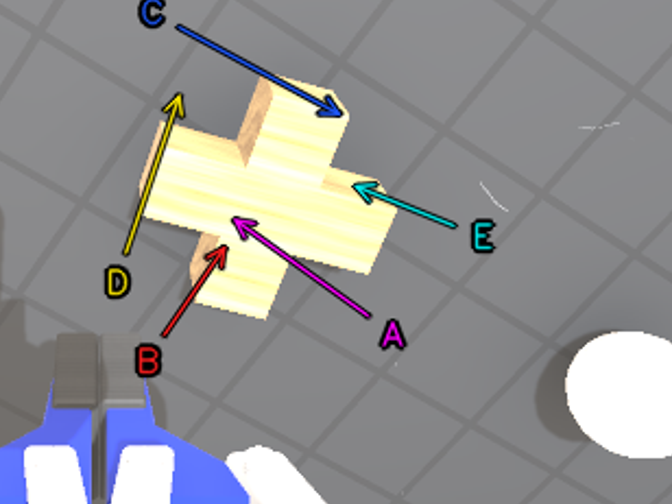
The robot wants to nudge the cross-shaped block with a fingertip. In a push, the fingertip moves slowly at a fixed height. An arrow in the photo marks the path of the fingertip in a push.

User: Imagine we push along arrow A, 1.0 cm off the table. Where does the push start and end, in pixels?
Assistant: From [368, 316] to [235, 220]

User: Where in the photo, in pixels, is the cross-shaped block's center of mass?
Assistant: [263, 197]

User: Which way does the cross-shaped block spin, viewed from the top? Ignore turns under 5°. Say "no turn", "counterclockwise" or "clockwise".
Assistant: clockwise
